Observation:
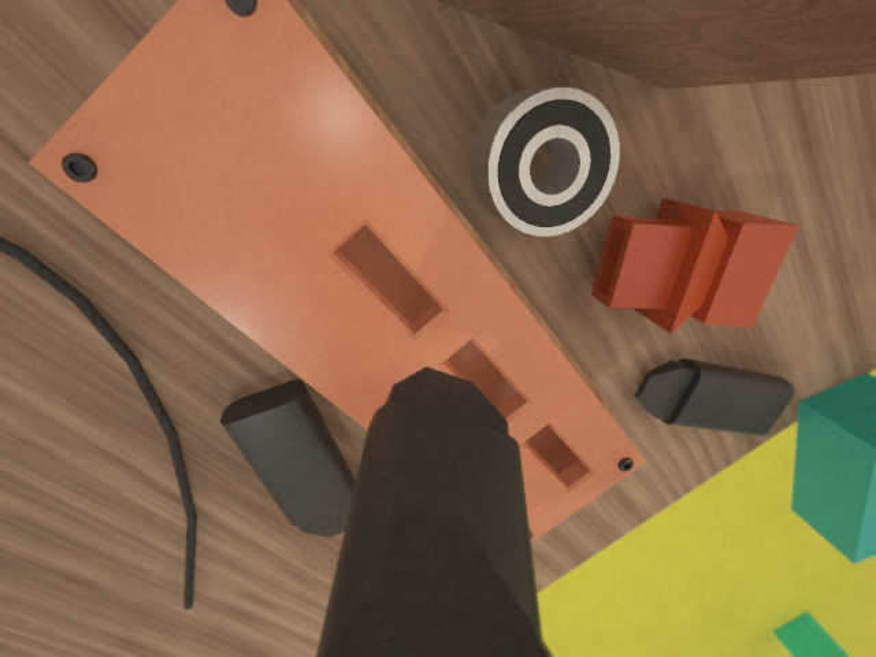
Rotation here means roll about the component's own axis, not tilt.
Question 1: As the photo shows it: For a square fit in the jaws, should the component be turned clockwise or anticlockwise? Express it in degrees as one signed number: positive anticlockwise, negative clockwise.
22.3
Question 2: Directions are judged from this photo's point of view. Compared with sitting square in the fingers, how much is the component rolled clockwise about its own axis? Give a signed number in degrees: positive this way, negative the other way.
22.3
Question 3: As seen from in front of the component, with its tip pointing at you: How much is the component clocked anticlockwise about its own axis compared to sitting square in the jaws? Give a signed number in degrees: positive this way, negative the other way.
22.3
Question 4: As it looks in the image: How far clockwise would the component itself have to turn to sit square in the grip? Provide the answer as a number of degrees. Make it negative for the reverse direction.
-22.3
